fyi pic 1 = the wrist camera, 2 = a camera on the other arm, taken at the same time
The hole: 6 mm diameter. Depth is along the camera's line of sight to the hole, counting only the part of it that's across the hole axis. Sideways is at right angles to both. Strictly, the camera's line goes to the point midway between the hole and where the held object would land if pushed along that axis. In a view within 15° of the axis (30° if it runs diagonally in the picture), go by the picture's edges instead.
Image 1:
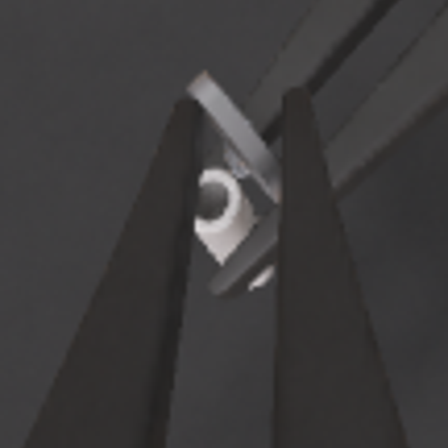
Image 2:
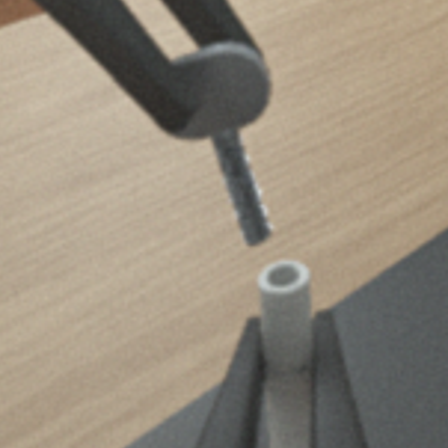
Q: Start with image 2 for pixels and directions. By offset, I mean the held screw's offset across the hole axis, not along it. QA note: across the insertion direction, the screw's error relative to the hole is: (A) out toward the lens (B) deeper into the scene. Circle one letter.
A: A
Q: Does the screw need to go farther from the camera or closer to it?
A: Farther from the camera, by 6.3 mm.
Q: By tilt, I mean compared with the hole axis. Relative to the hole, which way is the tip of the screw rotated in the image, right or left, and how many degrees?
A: Right, 13 degrees
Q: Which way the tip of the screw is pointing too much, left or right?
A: It points too much to the right.
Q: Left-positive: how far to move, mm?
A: -3.8 mm
